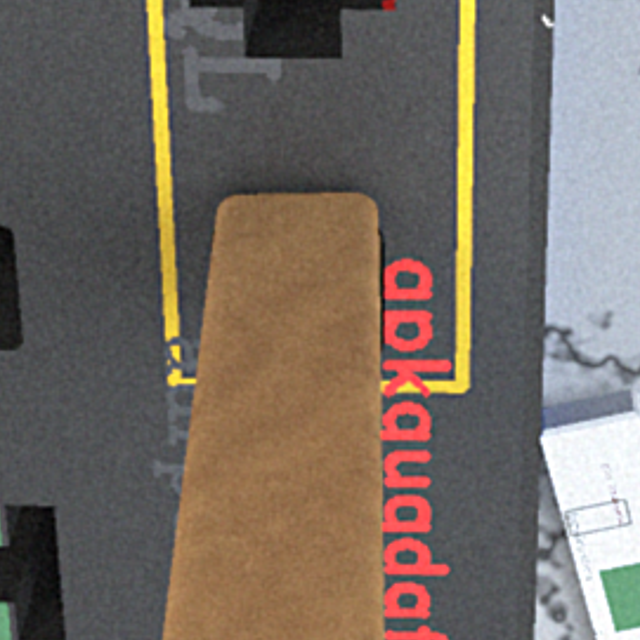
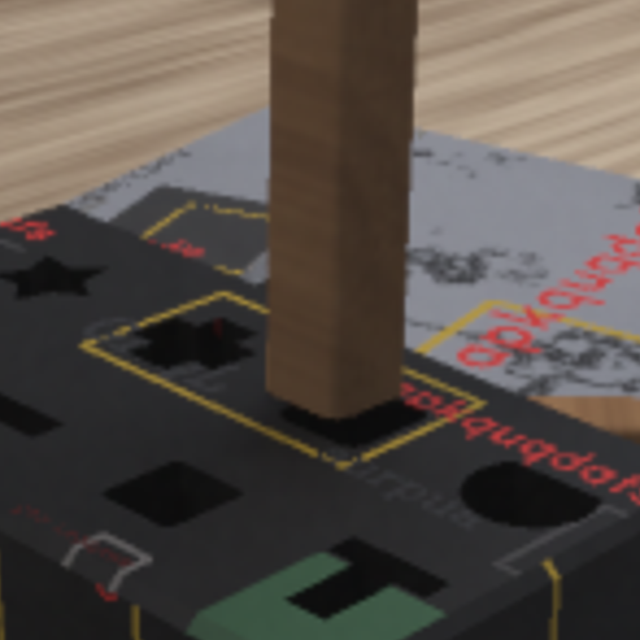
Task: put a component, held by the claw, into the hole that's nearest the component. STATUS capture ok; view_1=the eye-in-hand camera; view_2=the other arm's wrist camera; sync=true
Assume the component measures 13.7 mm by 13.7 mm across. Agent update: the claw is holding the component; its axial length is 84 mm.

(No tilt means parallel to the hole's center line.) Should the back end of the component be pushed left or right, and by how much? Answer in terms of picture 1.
Left, 2°

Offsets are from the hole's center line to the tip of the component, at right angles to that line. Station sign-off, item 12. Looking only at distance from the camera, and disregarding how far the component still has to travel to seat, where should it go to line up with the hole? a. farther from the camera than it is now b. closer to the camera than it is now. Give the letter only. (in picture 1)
a

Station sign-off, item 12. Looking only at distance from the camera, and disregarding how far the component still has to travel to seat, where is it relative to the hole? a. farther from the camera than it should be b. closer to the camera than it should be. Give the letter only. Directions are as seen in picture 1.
b

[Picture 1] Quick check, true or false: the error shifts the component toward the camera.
True
